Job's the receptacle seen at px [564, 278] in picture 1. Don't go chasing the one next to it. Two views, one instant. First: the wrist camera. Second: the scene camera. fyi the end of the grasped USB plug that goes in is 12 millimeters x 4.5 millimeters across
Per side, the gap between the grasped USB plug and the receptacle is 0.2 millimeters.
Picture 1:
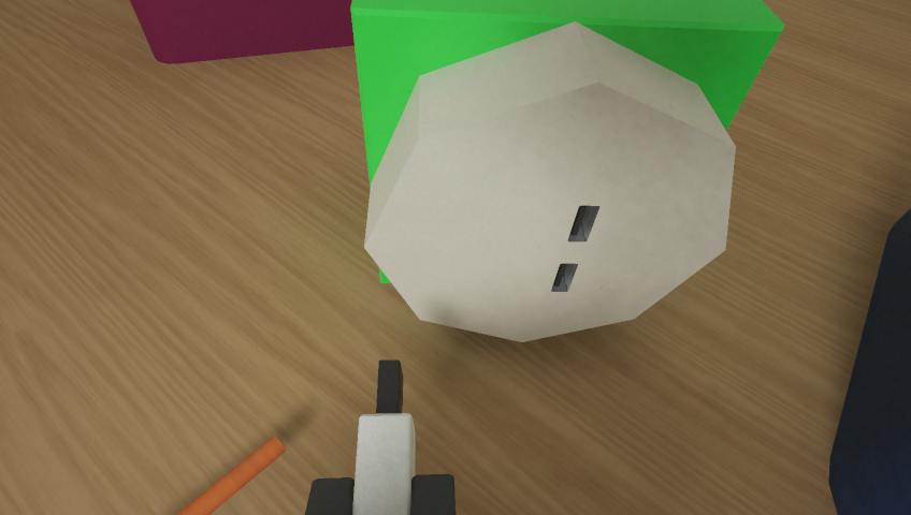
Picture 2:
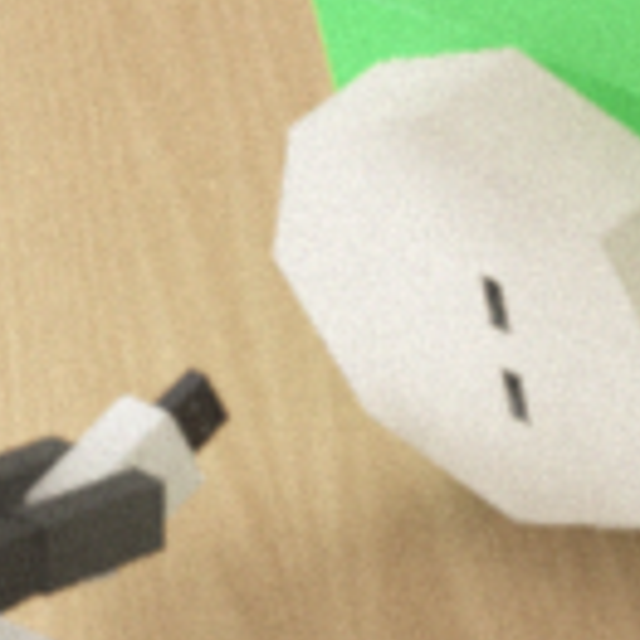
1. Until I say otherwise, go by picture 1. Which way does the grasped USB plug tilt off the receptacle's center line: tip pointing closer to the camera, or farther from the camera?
closer

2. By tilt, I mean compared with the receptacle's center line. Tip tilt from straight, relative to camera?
9° toward the camera.

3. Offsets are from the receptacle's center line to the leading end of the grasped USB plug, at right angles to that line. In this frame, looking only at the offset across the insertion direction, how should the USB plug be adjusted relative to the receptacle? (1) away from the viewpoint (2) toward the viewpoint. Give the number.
1

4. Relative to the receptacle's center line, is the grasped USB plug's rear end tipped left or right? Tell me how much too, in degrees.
1 degree left
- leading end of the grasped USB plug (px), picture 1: (391, 368)
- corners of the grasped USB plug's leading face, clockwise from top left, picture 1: (378, 359), (400, 359), (403, 376), (384, 377)
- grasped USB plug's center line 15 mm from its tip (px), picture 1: (388, 438)
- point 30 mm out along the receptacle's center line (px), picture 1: (586, 381)
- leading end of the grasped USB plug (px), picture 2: (211, 392)
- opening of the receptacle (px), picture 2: (515, 396)
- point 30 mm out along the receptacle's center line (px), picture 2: (406, 494)
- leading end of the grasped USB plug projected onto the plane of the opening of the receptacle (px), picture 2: (317, 306)
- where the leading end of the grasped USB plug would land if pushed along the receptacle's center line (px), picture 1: (396, 270)

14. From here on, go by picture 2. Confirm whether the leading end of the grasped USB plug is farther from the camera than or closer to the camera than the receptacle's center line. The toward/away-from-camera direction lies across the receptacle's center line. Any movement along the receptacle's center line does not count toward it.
farther
